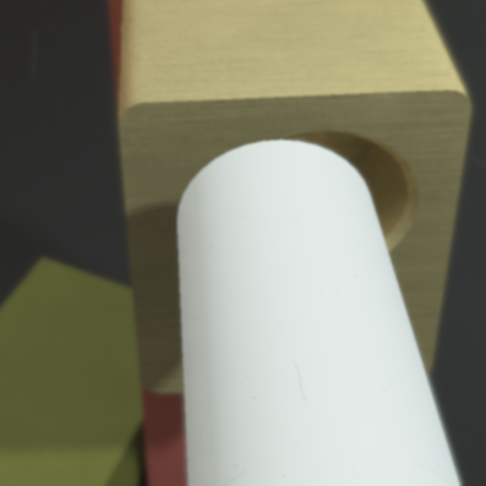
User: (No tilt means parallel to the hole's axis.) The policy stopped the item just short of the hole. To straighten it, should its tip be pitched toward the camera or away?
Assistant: Its tip should be pitched toward the camera.

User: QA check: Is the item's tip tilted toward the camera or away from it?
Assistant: The tip is tilted 3° away from the camera.

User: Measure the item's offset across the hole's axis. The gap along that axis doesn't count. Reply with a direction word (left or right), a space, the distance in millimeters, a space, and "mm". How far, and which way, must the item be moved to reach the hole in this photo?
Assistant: right 7.3 mm

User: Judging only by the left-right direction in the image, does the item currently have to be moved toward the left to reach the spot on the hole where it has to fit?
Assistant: No

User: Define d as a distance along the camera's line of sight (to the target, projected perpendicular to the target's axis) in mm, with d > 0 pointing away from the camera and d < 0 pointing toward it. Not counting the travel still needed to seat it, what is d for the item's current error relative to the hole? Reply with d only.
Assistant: -11.5
